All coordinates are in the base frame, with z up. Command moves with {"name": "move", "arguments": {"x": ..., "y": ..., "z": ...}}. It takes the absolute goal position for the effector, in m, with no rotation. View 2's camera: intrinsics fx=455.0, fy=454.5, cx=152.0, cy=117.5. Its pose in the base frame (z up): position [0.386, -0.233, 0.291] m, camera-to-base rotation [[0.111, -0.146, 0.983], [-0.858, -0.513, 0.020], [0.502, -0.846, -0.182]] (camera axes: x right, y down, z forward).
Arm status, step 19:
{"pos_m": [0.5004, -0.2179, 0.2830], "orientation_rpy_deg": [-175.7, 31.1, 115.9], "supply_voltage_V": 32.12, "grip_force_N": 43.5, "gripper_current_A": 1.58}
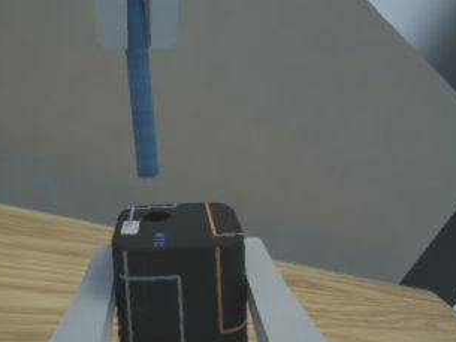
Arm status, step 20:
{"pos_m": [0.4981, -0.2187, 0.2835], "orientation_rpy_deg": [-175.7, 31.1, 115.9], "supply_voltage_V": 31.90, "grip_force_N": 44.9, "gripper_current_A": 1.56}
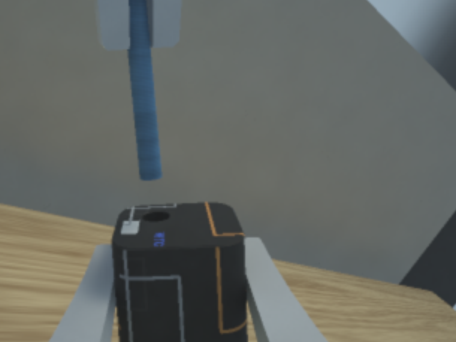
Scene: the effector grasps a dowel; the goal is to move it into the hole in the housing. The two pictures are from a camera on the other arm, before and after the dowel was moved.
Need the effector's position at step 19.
[0.5004, -0.2179, 0.2830]
